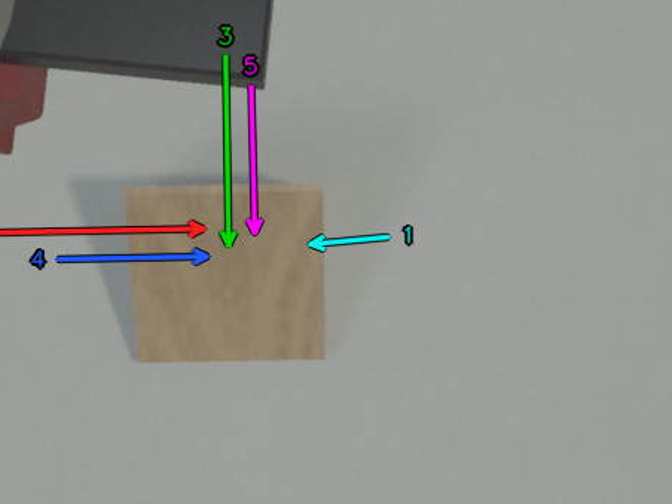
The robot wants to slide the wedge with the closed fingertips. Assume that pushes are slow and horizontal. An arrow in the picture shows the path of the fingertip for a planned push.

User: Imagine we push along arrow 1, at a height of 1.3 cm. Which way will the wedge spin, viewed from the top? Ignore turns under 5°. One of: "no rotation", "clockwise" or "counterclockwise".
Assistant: no rotation

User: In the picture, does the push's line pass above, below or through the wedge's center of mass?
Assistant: Through it

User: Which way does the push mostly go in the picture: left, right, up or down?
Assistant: left

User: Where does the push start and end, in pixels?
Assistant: From (387, 237) to (311, 244)
